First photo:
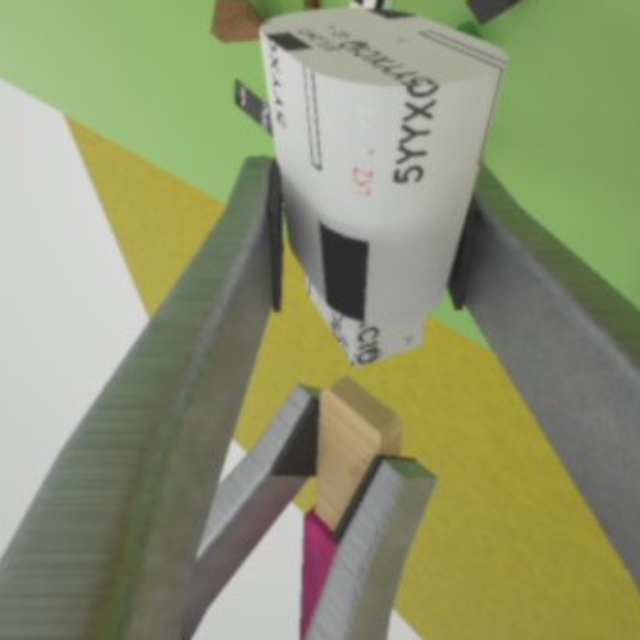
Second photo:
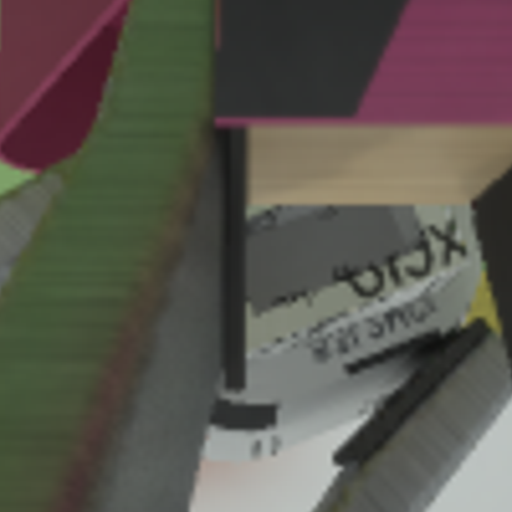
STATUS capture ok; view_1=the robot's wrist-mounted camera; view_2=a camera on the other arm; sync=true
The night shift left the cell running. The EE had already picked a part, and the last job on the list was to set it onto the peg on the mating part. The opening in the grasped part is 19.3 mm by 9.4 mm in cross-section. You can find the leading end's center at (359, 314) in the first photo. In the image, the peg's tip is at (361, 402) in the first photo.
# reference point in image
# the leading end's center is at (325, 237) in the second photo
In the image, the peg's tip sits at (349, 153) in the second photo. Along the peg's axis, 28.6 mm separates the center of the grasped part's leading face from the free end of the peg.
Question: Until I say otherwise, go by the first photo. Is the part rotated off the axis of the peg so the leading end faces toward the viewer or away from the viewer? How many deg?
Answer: away, 2 deg
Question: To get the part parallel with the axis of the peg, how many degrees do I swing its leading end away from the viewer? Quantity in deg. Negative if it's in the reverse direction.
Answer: -2
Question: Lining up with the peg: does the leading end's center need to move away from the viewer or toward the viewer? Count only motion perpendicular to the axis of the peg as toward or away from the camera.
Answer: away
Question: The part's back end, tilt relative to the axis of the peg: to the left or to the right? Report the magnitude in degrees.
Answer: left, 1 deg
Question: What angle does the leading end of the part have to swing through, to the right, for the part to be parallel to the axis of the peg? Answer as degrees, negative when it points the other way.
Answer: -1
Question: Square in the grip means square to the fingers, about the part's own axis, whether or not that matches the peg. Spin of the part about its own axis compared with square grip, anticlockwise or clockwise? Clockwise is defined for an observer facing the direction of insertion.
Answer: anticlockwise
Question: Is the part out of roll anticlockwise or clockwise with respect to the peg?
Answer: clockwise
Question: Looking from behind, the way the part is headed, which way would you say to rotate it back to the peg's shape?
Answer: Counterclockwise.
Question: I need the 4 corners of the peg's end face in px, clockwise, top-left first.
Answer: (327, 388), (346, 374), (397, 416), (379, 432)
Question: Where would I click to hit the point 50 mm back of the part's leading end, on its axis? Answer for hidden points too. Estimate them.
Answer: (369, 99)
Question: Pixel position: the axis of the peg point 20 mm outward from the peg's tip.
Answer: (367, 337)
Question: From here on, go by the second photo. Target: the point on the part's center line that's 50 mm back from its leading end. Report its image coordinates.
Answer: (296, 300)
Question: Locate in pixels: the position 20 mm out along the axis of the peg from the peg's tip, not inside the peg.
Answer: (330, 189)
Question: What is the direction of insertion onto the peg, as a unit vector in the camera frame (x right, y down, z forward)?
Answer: [0.00, -0.33, -0.94]
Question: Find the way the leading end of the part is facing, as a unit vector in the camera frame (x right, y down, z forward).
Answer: [0.00, -0.37, -0.93]
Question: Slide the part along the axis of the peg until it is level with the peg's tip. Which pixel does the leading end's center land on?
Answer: (350, 195)
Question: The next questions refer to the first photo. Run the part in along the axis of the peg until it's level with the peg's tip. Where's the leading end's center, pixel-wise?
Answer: (352, 410)
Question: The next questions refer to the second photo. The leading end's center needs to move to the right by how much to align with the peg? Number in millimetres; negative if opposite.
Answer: 0.0
